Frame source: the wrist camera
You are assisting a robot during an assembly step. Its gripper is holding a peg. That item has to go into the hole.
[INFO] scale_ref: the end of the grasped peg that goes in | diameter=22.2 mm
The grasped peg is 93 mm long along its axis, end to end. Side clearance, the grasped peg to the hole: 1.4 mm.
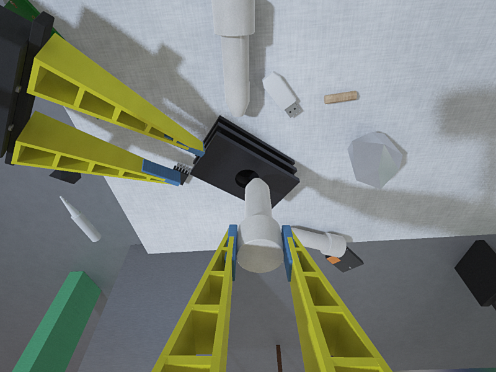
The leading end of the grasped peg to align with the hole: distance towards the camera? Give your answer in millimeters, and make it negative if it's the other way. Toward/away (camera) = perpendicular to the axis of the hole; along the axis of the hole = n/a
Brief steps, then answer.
Leading end at (256, 182), hole at (247, 179)
Gap along the axis ≈ 15.5 mm
Pushed straight in, it lands at (256, 173)
Its miss has a component of 5.9 px nearer to the camera
Scale that way ≈ 0.78 px/mm
Offset = 5.9 / 0.78 = 7.6 mm
Final answer: -7.6

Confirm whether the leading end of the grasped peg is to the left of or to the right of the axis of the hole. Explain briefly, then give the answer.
Leading end at (256, 182), hole at (247, 179)
Gap along the axis ≈ 15.5 mm
Pushed straight in, it lands at (256, 173)
Its miss has a component of 9.3 px to the right
Scale that way ≈ 0.98 px/mm
Offset = 9.3 / 0.98 = 9.5 mm
Final answer: Right

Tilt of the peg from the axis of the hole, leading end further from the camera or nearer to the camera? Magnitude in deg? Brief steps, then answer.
If it were straight, the peg would be seen about 40° from end-on
It's seen about 32° from end-on
Its tail end leans 40 - 32 = 8° nearer to the camera, so its leading end points further from the camera
Final answer: 8° further
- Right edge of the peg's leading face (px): (262, 182)
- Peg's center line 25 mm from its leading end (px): (257, 197)
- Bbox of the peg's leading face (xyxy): [250, 177, 262, 187]
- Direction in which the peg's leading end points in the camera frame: [0.00, -0.54, 0.84]
